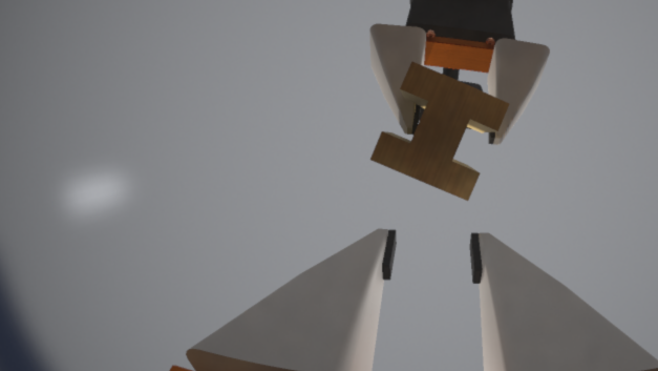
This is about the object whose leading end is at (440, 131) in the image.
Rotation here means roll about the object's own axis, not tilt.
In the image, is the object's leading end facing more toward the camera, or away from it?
Toward
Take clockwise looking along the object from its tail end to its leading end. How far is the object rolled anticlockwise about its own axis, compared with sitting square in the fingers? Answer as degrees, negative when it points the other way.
17
